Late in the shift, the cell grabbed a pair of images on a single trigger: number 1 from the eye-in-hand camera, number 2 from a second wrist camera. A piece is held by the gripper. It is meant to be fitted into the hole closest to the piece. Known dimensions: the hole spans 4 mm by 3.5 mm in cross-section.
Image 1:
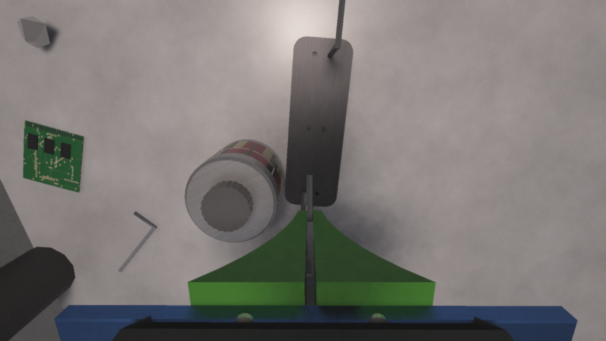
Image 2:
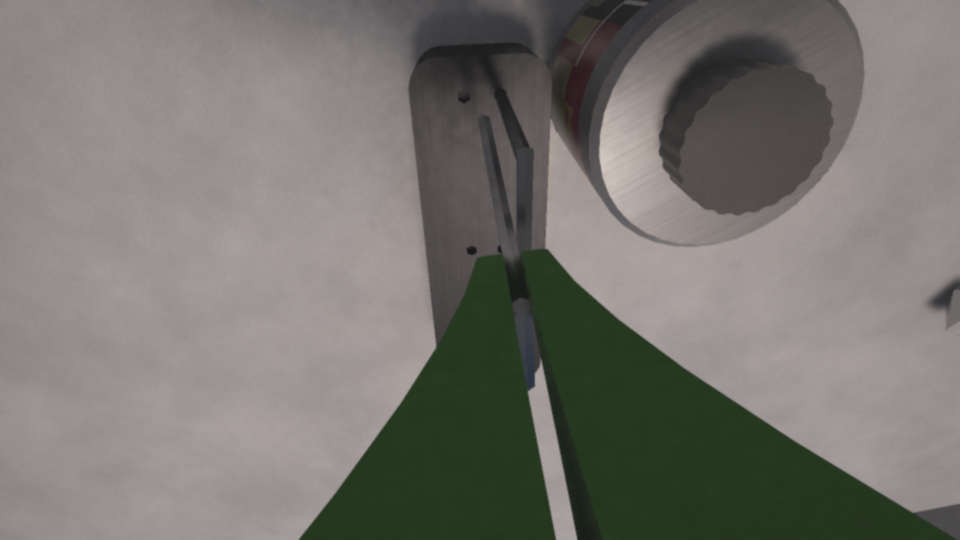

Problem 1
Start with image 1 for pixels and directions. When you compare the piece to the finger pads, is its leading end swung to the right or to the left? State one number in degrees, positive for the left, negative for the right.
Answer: -1
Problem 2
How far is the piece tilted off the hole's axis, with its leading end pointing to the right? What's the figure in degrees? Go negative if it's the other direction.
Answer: 1
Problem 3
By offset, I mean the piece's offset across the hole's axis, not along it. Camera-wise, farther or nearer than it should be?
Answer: Nearer
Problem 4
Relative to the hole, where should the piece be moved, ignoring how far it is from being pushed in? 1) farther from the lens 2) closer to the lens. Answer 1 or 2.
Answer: 1
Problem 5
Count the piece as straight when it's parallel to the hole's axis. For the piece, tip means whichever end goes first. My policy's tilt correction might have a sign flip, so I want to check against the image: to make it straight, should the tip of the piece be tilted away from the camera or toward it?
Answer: The tip should be tilted toward the camera.
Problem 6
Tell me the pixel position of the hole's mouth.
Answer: (317, 193)
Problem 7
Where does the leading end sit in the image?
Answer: (311, 201)
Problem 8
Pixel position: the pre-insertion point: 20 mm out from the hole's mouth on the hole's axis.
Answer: (317, 203)
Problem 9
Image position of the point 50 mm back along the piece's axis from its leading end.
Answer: (310, 213)
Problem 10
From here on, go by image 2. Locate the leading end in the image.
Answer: (484, 120)
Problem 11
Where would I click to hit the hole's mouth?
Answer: (463, 96)
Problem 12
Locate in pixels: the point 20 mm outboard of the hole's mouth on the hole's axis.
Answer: (464, 112)
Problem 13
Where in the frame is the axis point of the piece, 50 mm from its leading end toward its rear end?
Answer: (510, 255)
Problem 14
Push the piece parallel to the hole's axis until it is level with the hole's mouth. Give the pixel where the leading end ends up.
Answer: (480, 101)
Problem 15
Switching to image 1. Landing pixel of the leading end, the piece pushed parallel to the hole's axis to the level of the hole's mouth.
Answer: (311, 191)
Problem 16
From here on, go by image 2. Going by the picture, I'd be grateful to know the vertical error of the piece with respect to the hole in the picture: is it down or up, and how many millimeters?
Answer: Down, 1.5 mm
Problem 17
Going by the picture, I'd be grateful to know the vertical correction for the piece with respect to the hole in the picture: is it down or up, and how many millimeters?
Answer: Up, 1.5 mm
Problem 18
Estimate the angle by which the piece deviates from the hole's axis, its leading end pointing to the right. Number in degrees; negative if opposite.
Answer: -3
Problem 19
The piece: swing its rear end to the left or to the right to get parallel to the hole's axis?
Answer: Left
